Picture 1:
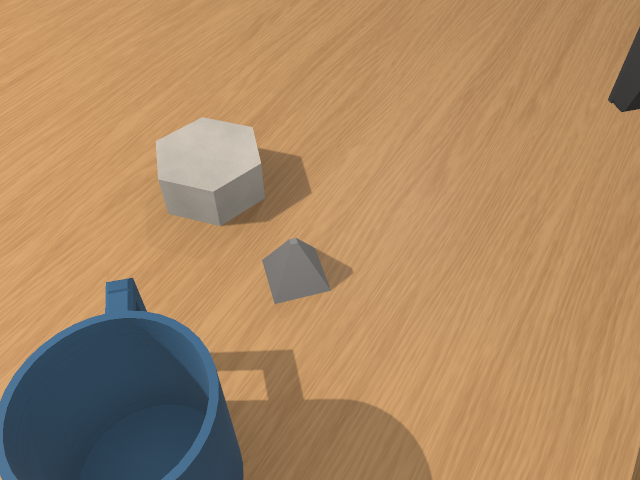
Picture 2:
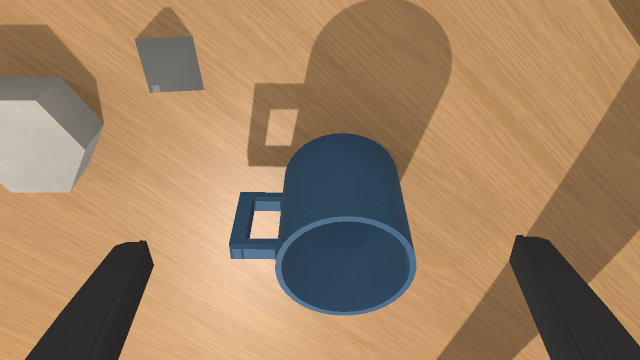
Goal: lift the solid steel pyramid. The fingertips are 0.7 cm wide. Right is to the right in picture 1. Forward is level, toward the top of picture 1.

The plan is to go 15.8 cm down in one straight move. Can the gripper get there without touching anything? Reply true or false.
true
